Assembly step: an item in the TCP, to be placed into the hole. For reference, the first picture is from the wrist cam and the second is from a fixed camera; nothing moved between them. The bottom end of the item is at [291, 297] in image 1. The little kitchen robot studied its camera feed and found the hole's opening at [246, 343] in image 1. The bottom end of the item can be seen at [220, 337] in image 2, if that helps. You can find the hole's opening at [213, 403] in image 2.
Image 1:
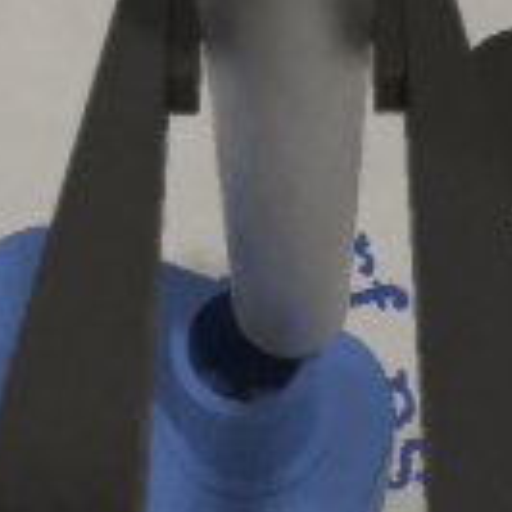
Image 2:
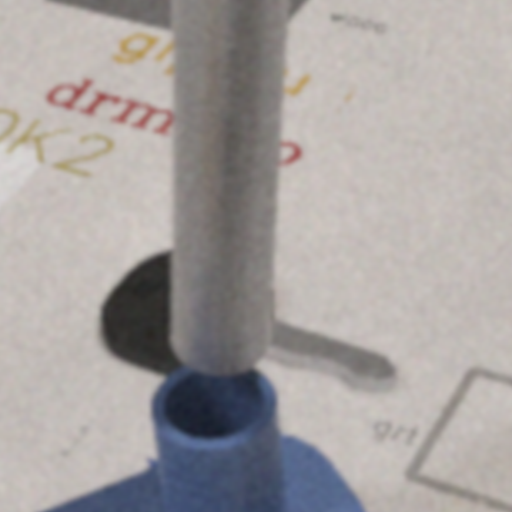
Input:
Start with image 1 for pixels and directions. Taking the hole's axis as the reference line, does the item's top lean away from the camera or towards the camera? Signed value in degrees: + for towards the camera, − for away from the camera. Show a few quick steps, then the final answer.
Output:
Lower end at [291, 297]
50 mm back along its center line: [289, 153]
If it were straight, that would be at [293, 76]
The difference has a component of 74.1 px towards the camera
At about 10.23 px/mm, that's 74.1 / 10.23 = 7.2 mm
Its top leans asin(7.2 / 50) = 8° that way, so its lower end points away from the camera
=> 8
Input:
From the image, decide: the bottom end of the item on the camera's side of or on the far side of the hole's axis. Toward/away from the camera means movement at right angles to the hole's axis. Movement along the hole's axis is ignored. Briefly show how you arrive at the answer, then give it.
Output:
Image 1: lower end at [291, 297], hole at [246, 343]
Image 2: lower end at [220, 337], hole at [213, 403]
Let g be the gap along the axis, d the offset away from image 1's camera, and s the offset to the right in image 1
s ≈ 5.0 mm
In image 1 it looks 4.5 mm out along the axis: 0.36 g + 0.93 d - 0.03 s = 4.5
In image 2 it looks 8.2 mm out along the axis: 0.71 g + 0.51 d + 0.49 s = 8.2
Solving: g = 6.2 mm, d = 2.6 mm
=> Far side
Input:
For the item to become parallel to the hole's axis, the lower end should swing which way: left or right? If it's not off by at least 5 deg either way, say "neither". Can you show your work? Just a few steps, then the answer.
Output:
Lower end at [291, 297]
50 mm back along its center line: [289, 153]
If it were straight, that would be at [293, 76]
The difference has a component of 5.6 px left
At about 11.33 px/mm, that's 5.6 / 11.33 = 0.5 mm
Its top leans asin(0.5 / 50) = 1° that way, so its lower end points right
=> neither
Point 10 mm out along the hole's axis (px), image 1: [244, 307]
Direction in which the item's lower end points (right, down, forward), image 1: [-0.01, 0.48, 0.88]
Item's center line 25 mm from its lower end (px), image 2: [224, 201]
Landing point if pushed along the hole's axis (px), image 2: [225, 373]
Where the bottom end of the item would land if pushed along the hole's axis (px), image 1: [291, 320]
